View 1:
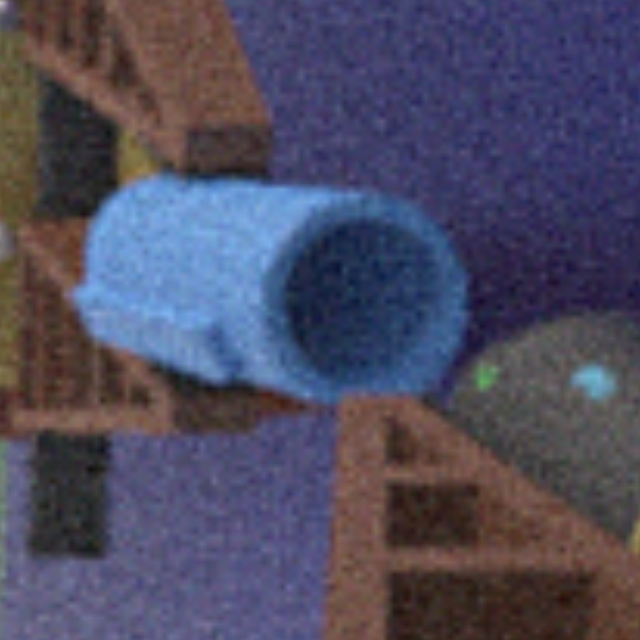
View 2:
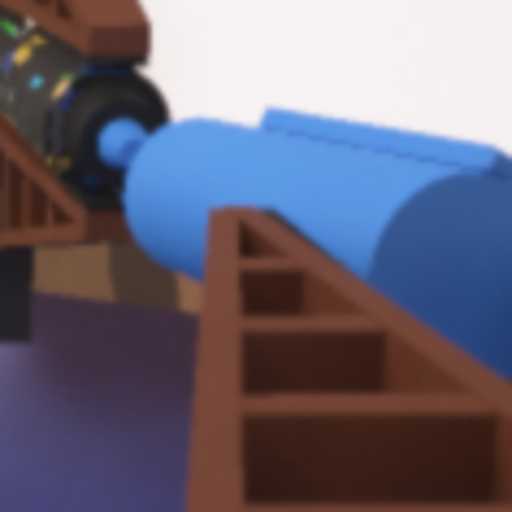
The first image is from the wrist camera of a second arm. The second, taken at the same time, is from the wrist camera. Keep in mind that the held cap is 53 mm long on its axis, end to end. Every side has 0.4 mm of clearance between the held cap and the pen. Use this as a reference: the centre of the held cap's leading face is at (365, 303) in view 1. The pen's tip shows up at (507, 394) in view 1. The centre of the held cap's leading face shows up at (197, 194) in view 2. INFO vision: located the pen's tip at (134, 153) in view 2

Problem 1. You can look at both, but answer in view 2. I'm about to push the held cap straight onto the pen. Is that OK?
Not yet. Swing the held cap's back end 8° to the left and 6° toward the bottom of the picture, pivoting on its leading end. Move the held cap 1.7 mm toward the bottom of the picture. Then slide it straight on.
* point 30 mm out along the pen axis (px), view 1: (382, 301)
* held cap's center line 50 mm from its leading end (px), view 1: (177, 263)
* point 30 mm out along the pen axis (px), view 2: (199, 210)
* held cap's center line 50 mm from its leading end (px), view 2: (447, 274)
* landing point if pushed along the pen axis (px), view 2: (134, 141)
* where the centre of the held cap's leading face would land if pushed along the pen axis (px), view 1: (484, 394)
